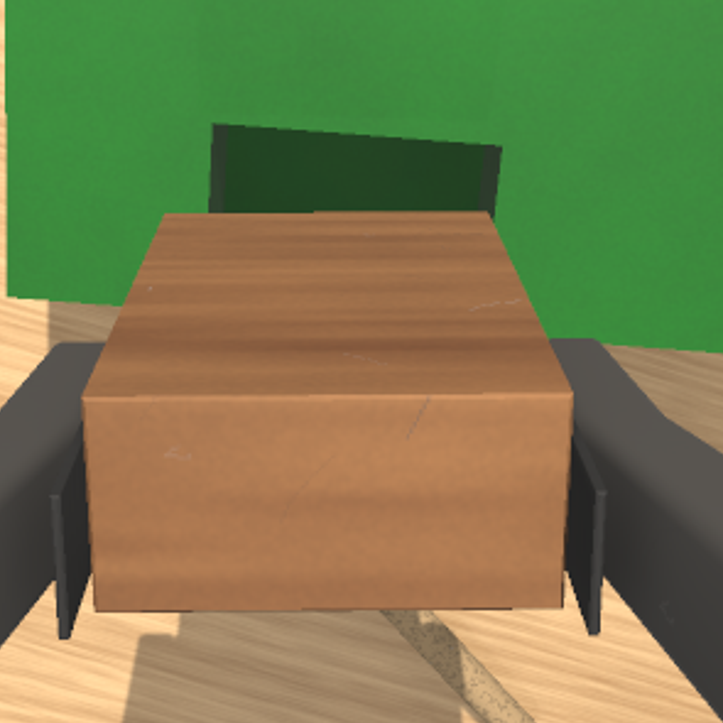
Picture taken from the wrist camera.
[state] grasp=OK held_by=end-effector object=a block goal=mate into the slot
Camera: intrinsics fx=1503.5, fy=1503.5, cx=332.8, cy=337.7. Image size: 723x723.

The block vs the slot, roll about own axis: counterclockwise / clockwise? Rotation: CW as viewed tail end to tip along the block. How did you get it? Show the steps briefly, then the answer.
Across its tip, its midline runs from [168, 288] to [485, 286]
Matched to the slot, that would run from [168, 276] to [484, 298]
So it's rolled about 5° counterclockwise
=> counterclockwise
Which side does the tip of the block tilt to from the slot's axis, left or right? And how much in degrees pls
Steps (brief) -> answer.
Tip at [326, 287]
50 mm back along its center line: [327, 444]
If it were straight, that would be at [308, 475]
The difference has a component of 16.9 px right
At about 11.59 px/mm, that's 16.9 / 11.59 = 1.5 mm
Its tail end leans asin(1.5 / 50) = 2° that way, so its tip points left
=> 2° left
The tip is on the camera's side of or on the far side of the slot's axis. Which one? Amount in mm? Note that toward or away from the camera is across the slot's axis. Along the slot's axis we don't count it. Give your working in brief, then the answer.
Tip at [326, 287], slot at [351, 205]
Gap along the axis ≈ 28.8 mm
Pushed straight in, it lands at [333, 218]
Its miss has a component of 15.0 px away from the camera
Scale that way ≈ 7.13 px/mm
Offset = 15.0 / 7.13 = 2.1 mm
=> 2.1 mm to the far side
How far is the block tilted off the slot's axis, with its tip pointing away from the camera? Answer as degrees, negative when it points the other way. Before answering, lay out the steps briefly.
Tip at [326, 287]
50 mm back along its center line: [327, 444]
If it were straight, that would be at [308, 475]
The difference has a component of 32.0 px towards the camera
At about 10.49 px/mm, that's 32.0 / 10.49 = 3.1 mm
Its tail end leans asin(3.1 / 50) = 4° that way, so its tip points away from the camera
=> 4
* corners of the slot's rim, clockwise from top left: [212, 123], [502, 145], [486, 284], [205, 262]
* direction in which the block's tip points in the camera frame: [-0.01, -0.30, 0.95]
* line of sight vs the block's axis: 16°
